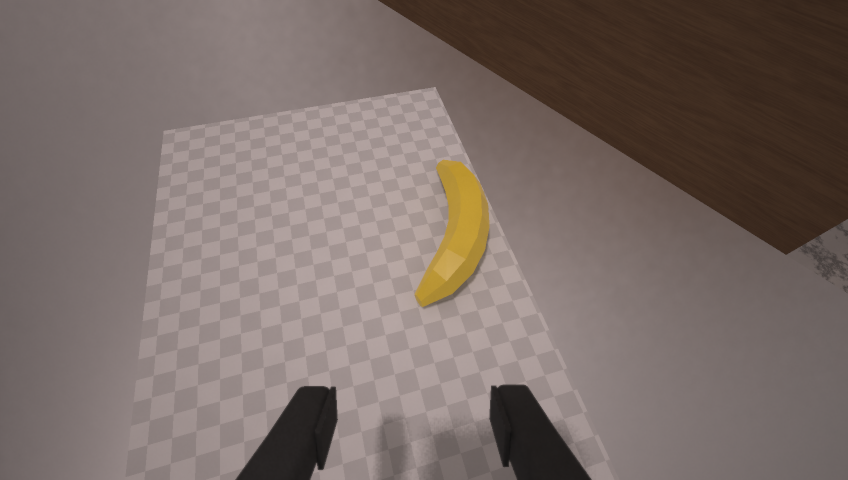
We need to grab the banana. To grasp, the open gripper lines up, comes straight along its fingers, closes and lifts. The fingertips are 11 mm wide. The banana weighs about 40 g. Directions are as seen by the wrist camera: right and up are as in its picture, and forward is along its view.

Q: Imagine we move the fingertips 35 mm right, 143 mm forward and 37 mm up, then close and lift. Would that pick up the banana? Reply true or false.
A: false
